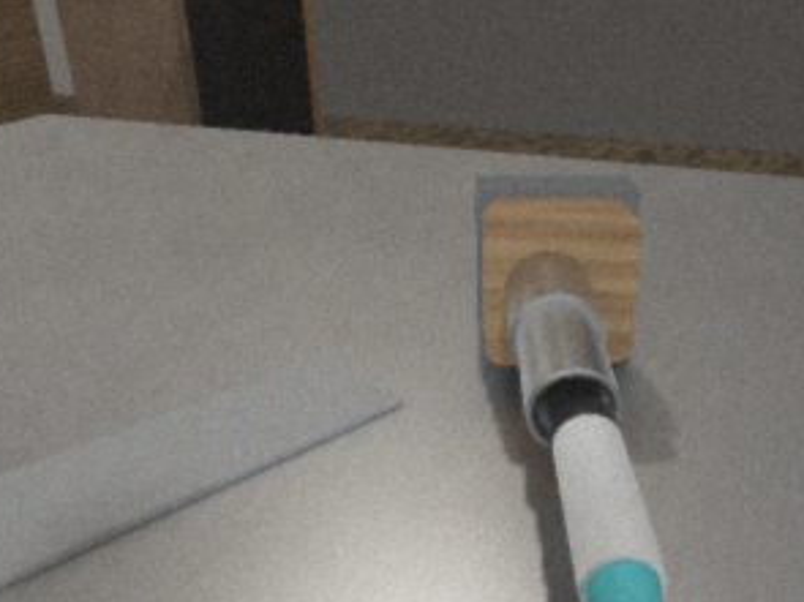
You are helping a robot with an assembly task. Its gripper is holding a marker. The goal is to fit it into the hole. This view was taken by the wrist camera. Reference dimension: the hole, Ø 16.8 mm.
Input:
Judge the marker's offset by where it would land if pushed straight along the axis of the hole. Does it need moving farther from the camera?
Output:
No.
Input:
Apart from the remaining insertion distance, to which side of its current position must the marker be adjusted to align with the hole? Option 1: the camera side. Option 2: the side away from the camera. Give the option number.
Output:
1
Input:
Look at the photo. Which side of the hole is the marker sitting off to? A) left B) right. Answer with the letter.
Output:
B
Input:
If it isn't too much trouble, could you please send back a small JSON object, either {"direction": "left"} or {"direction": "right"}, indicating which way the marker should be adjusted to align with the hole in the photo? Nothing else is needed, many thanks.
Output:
{"direction": "left"}
